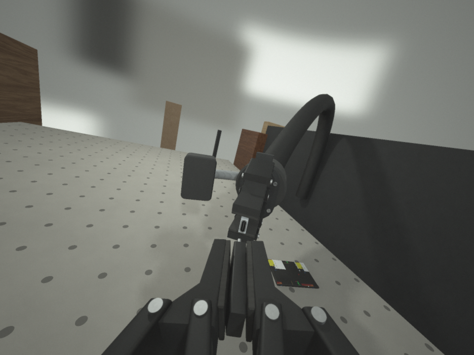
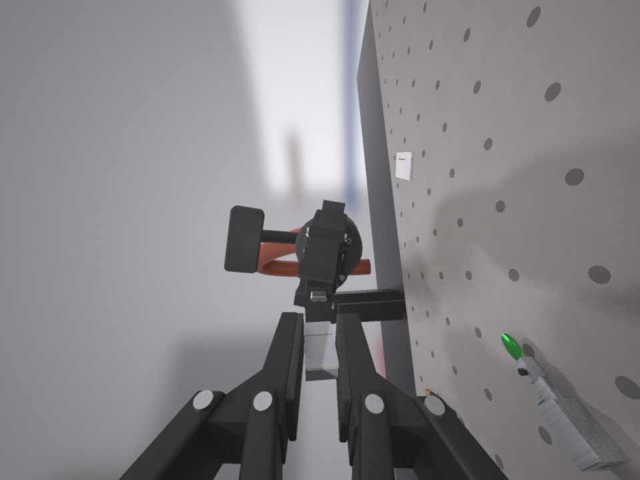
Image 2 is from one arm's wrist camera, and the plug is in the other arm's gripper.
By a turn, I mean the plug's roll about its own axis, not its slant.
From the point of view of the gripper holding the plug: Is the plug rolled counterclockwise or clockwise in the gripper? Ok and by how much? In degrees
7 degrees clockwise
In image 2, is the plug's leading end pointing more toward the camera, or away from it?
toward
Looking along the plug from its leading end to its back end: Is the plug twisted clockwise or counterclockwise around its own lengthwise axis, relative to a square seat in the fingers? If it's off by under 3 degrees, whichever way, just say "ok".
counterclockwise
